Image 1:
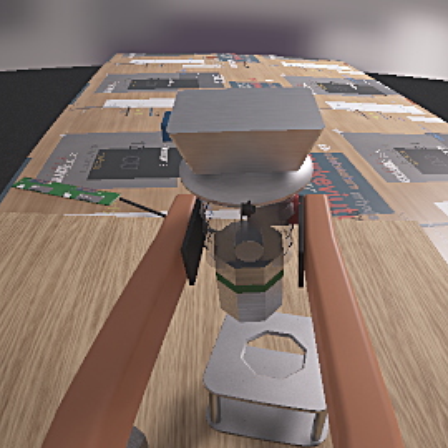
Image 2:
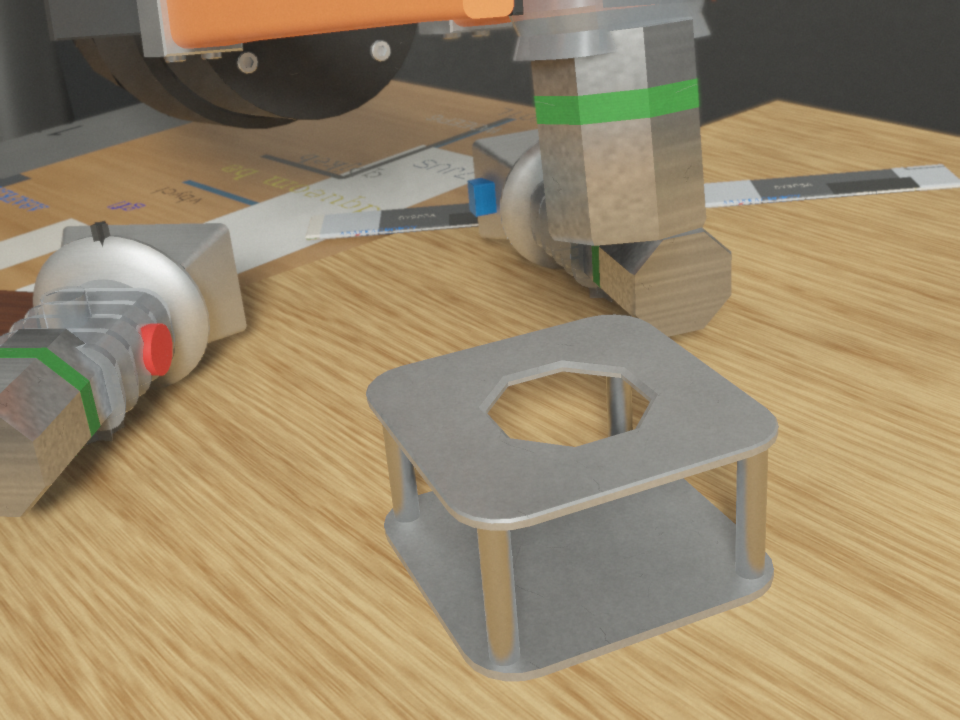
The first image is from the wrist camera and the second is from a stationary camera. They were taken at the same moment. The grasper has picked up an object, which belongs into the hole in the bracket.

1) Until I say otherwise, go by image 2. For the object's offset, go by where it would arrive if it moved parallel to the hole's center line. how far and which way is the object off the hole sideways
11.2 mm right
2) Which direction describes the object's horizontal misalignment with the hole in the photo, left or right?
Right
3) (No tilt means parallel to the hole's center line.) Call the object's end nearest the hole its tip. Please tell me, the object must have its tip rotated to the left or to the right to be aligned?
To the left.
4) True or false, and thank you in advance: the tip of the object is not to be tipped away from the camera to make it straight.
False
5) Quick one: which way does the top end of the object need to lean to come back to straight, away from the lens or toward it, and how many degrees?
Toward the lens, 10°
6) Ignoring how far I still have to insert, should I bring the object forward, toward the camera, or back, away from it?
I should bring it forward.
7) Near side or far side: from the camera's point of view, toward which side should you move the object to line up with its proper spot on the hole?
Near side
